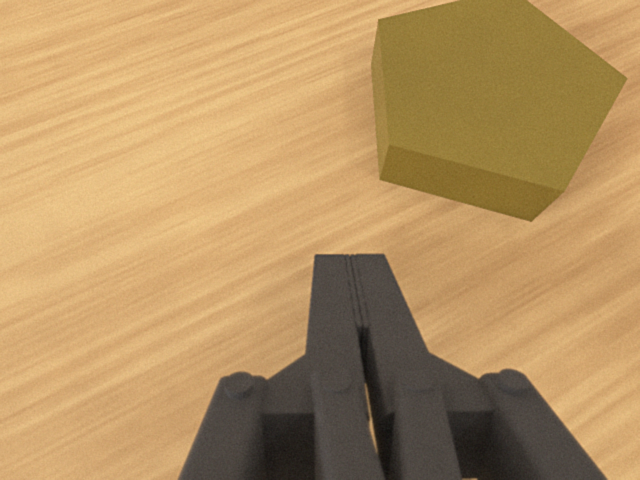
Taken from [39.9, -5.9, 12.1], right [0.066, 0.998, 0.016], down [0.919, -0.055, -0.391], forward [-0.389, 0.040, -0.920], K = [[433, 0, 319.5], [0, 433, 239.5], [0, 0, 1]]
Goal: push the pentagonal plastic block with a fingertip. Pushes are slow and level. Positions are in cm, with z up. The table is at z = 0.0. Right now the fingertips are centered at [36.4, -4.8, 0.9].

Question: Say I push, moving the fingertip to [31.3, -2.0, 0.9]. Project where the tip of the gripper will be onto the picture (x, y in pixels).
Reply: [421, 122]

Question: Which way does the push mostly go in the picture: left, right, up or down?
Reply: up

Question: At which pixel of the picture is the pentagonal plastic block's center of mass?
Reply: [481, 99]

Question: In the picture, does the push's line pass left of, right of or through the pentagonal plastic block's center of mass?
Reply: Left of it

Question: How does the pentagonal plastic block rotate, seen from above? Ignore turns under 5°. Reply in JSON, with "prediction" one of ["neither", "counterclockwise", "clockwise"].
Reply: {"prediction": "clockwise"}

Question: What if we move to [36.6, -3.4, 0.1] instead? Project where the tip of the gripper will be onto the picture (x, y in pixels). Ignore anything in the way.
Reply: [394, 292]

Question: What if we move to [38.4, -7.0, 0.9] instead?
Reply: [267, 360]

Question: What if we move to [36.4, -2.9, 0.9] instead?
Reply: [416, 275]
